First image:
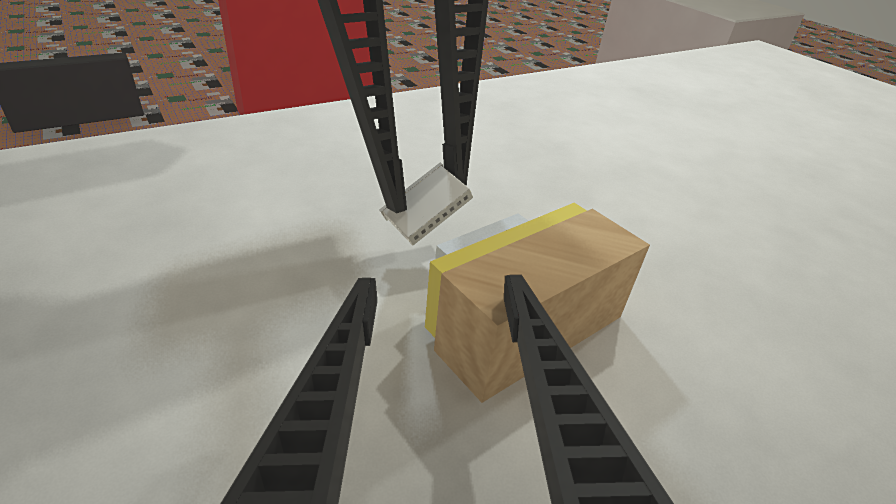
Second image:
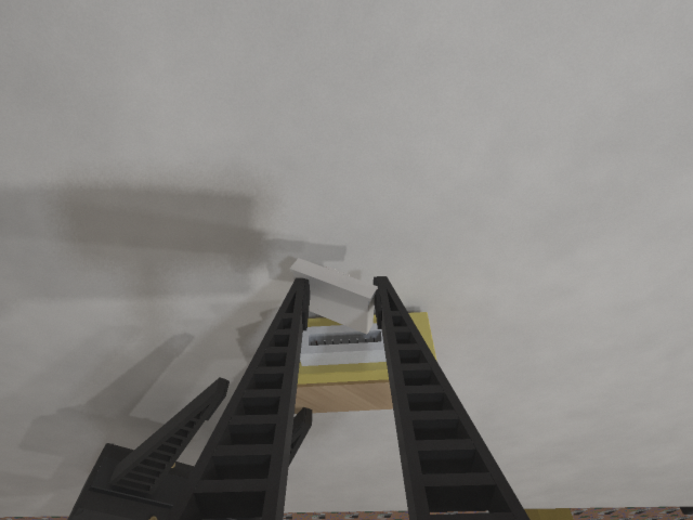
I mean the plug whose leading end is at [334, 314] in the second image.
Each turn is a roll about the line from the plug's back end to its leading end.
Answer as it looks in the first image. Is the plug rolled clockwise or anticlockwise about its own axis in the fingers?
Anticlockwise
